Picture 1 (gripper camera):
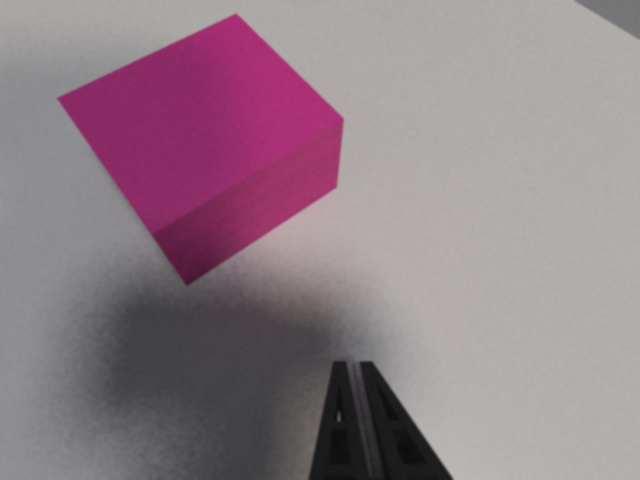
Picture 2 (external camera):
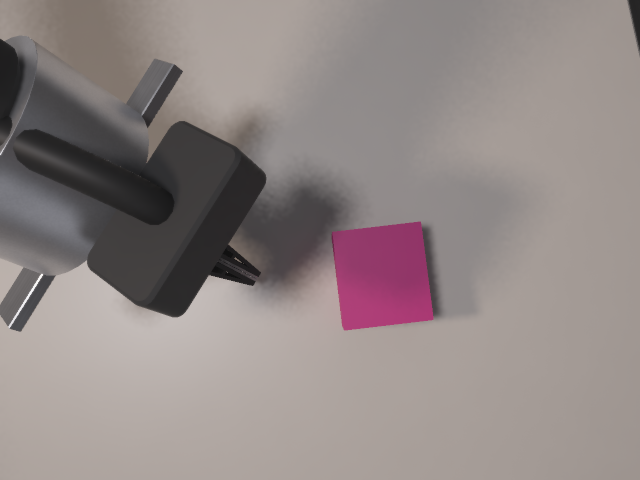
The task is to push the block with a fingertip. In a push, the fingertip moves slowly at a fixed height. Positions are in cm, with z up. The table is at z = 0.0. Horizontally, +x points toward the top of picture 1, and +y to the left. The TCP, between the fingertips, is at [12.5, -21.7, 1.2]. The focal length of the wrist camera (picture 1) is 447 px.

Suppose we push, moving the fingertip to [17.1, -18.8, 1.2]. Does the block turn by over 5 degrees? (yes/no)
no

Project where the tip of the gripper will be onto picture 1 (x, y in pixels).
[241, 197]

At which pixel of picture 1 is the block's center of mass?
[211, 147]

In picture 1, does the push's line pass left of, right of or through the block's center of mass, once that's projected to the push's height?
Through it

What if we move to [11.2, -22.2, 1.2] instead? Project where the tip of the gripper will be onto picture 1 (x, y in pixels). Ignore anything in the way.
[376, 435]

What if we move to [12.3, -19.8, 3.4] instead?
[258, 362]
